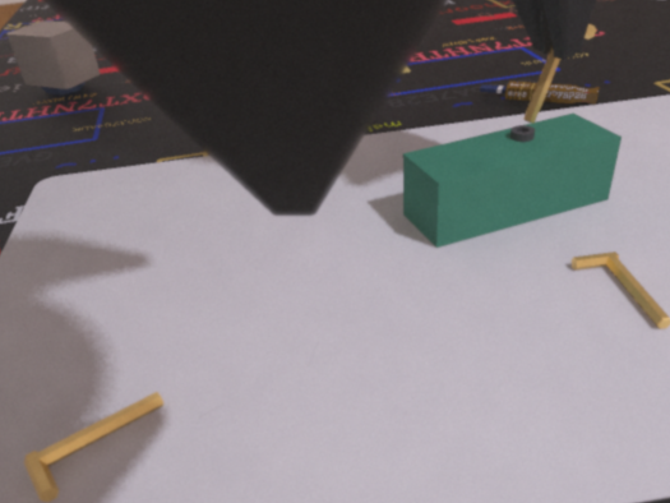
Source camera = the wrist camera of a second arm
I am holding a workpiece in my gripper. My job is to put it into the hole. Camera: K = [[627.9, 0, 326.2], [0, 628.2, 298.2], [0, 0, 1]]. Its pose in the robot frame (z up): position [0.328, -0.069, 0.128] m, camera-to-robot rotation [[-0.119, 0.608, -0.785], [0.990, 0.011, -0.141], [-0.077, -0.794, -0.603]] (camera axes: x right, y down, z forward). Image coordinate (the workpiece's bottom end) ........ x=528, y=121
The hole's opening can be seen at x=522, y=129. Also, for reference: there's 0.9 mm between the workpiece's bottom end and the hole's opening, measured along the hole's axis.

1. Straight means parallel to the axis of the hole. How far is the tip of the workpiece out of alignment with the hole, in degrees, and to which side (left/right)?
15 degrees, left

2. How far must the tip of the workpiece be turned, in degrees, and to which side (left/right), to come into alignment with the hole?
15 degrees, right

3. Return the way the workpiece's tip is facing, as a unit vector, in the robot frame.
[0.21, -0.30, -0.93]

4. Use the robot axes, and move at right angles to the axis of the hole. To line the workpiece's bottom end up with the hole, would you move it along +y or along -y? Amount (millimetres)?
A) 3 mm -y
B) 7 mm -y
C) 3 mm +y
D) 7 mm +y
A

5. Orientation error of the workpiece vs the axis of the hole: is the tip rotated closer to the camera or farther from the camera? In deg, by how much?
Closer, 16°

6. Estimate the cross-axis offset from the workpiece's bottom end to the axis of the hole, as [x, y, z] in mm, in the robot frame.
[5.6, -2.7, 0.0]

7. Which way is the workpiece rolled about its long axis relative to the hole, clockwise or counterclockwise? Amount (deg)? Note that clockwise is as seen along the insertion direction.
Hard to tell from this view: probably between 28° clockwise and 19° counterclockwise. I'd look again from closer, or from another side.

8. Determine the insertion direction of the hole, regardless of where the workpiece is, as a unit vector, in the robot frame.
[0.00, 0.00, -1.00]

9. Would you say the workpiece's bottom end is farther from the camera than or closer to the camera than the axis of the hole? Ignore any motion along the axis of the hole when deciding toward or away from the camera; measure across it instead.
Farther

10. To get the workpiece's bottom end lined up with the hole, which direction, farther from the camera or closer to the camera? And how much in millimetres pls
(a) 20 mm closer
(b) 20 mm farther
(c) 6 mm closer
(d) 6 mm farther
c

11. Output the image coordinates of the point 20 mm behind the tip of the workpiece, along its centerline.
x=549, y=68

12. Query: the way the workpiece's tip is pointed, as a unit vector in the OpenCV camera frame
[-0.25, 0.86, 0.43]

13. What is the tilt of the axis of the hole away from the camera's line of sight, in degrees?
68°

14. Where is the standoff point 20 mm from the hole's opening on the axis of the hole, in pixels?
x=529, y=76

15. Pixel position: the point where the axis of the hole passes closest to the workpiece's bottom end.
x=523, y=127

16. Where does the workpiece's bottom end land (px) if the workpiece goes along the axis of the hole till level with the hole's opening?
x=528, y=123

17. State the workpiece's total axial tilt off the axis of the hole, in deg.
22°
